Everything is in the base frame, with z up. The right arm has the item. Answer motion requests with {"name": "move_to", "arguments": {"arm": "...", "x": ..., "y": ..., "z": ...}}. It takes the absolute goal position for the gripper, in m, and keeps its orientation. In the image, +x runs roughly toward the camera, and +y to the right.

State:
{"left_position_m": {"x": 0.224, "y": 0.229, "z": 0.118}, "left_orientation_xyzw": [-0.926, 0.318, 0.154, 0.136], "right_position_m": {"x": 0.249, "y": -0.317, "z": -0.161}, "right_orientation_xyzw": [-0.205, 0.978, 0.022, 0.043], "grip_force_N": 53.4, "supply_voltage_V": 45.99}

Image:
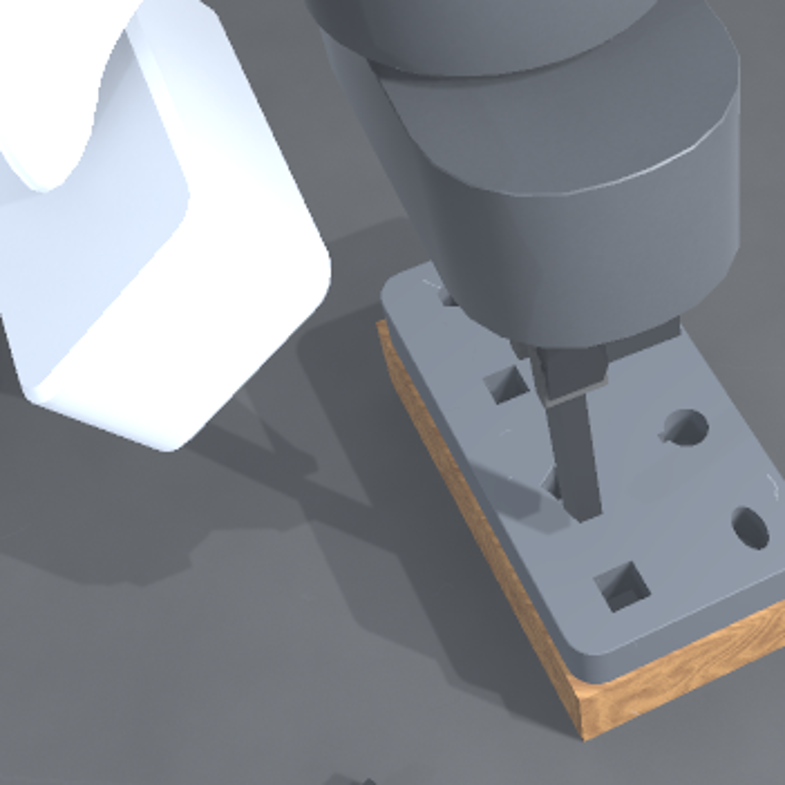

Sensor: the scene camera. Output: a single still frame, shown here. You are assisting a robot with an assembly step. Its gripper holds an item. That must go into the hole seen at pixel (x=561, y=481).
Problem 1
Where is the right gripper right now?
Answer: {"x": 0.249, "y": -0.317, "z": -0.161}
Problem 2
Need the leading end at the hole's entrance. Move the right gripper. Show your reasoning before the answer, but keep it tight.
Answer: Now at {"x": 0.249, "y": -0.317, "z": -0.161}
Move by {"x": -0.014, "y": -0.006, "z": -0.012}
x: 0.249 - 0.014 = 0.235
y: -0.317 - 0.006 = -0.323
z: -0.161 - 0.012 = -0.173
Answer: {"name": "move_to", "arguments": {"arm": "right", "x": 0.235, "y": -0.323, "z": -0.173}}
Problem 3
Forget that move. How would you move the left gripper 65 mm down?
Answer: {"name": "move_to", "arguments": {"arm": "left", "x": 0.224, "y": 0.229, "z": 0.053}}
